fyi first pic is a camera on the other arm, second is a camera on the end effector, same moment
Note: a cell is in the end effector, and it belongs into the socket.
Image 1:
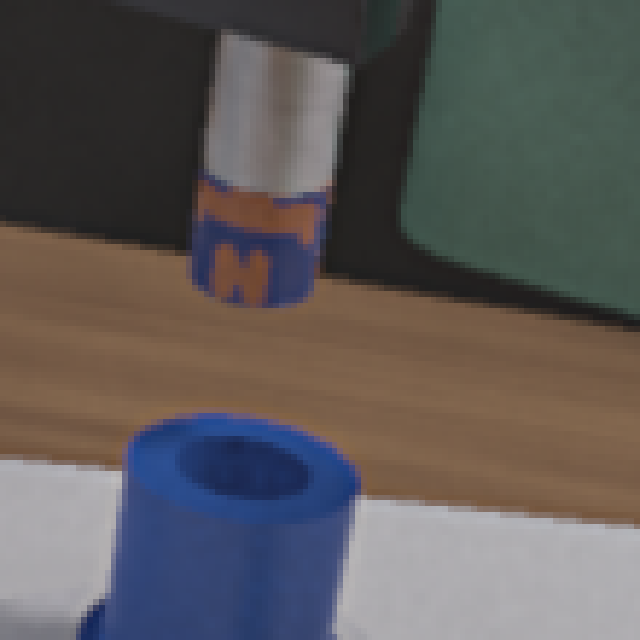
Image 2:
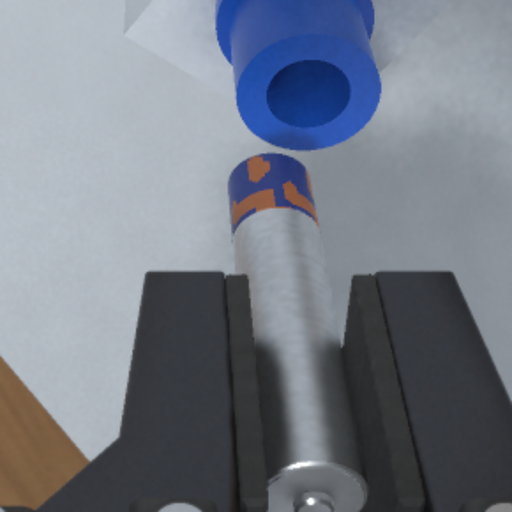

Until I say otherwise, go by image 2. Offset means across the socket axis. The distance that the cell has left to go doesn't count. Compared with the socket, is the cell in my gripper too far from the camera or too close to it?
It's too far from the camera.
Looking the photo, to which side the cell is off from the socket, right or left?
Left
